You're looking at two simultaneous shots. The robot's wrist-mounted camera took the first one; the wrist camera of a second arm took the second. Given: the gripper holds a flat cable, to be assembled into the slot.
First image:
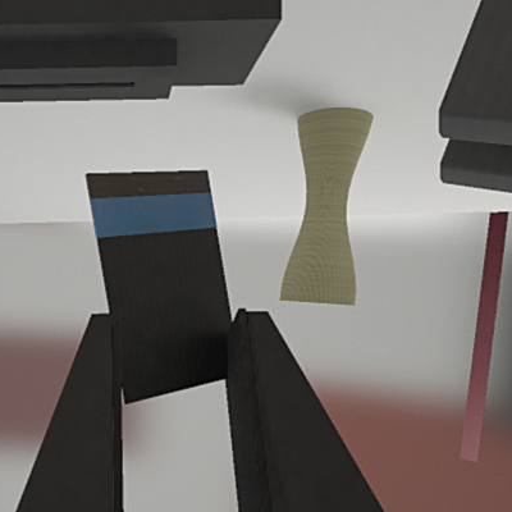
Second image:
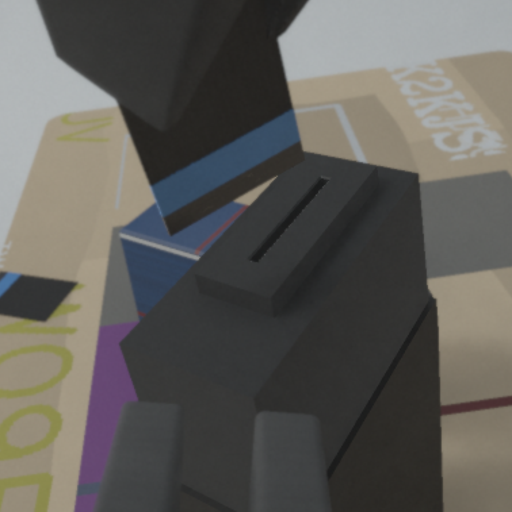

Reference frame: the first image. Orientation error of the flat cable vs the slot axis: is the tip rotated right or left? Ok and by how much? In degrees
Left, 9°
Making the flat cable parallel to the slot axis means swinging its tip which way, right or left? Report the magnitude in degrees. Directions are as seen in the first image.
Right, 9°
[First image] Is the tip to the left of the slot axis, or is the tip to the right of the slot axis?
Right
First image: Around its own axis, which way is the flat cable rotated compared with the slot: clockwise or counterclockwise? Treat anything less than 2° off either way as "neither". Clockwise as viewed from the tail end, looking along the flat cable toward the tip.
Clockwise
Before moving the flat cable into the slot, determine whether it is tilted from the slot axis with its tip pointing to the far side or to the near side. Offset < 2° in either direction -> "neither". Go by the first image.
Far side
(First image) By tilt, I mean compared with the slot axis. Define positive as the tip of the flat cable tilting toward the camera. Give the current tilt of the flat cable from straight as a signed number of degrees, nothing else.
-3
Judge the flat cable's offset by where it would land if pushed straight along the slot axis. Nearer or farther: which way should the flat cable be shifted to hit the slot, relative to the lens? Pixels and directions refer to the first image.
Farther
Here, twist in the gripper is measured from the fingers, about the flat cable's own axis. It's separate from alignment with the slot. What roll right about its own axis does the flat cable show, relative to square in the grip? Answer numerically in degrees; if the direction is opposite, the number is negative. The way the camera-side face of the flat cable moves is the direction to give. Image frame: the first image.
27
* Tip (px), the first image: (149, 172)
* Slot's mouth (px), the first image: (61, 86)
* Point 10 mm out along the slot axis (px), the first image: (62, 148)
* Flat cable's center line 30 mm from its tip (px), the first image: (180, 352)
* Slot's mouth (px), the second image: (291, 216)
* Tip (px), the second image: (238, 196)
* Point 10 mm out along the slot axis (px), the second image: (282, 167)
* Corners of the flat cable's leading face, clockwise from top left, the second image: (169, 233), (301, 158), (303, 160), (172, 235)
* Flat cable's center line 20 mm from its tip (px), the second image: (206, 88)
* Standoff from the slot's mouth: 14.6 mm
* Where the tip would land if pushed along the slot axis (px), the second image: (254, 271)
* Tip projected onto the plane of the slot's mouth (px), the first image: (148, 80)
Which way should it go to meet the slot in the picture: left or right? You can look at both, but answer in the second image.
Right
